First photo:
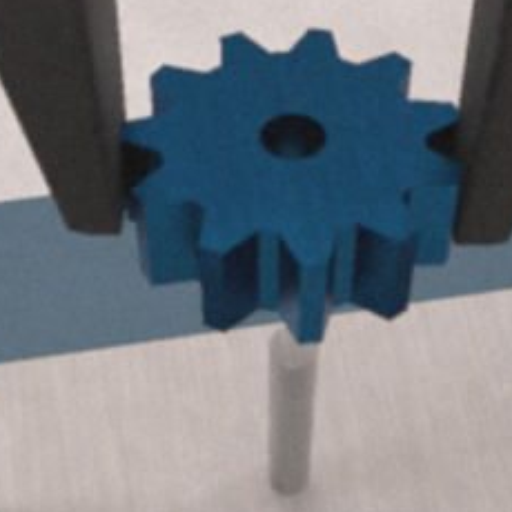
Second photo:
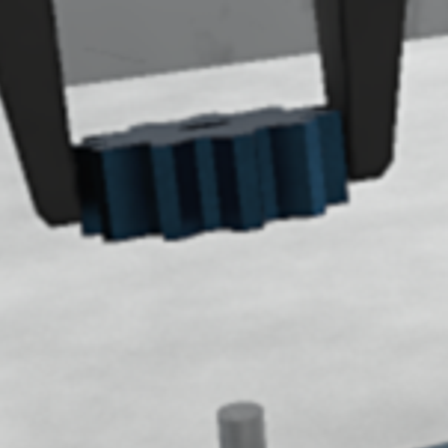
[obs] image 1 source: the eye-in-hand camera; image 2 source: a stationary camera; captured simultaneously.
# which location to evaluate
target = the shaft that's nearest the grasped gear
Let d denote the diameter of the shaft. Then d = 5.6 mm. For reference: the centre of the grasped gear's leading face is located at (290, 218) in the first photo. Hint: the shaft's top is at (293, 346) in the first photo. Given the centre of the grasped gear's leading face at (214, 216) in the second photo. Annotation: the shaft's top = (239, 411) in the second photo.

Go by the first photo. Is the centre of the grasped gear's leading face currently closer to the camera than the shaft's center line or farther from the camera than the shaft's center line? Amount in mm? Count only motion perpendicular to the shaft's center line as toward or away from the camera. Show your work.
The first photo: leading end at (290, 218), shaft at (293, 346)
The second photo: leading end at (214, 216), shaft at (239, 411)
Let g be the gap along the axis, d the offset away from the first photo's camera, and s the offset to the right in the first photo
s ≈ -0.8 mm
In the first photo it looks 12.0 mm out along the axis: 0.5 g + 0.87 d = 12.0
In the second photo it looks 22.0 mm out along the axis: 0.92 g + 0.38 d + 0.05 s = 22.0
Solving: g = 23.9 mm, d = 0.0 mm
So: 0.0 mm

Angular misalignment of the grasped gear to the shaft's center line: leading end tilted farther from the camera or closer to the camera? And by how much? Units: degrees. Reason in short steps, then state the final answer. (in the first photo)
Leading end at (290, 218)
10 mm back along its center line: (293, 138)
If it were straight, that would be at (292, 151)
The difference has a component of 13.9 px farther from the camera
At about 9.07 px/mm, that's 13.9 / 9.07 = 1.5 mm
Its upper end leans asin(1.5 / 10) = 9° that way, so its leading end points closer to the camera
So: 9° closer

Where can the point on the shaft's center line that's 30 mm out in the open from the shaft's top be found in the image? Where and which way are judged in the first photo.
(300, 179)

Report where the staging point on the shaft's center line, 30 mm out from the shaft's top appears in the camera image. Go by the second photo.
(216, 162)

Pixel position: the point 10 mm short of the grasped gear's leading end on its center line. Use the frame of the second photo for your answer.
(204, 127)

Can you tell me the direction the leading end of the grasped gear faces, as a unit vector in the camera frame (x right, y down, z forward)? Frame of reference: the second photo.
[0.14, 0.96, 0.26]

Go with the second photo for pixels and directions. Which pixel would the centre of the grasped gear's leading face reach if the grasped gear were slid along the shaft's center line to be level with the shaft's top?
(233, 411)

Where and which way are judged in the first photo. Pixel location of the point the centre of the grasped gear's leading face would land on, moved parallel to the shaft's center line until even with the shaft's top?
(286, 345)

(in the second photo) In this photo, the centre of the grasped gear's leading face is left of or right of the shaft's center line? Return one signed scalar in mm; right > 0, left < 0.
-0.8
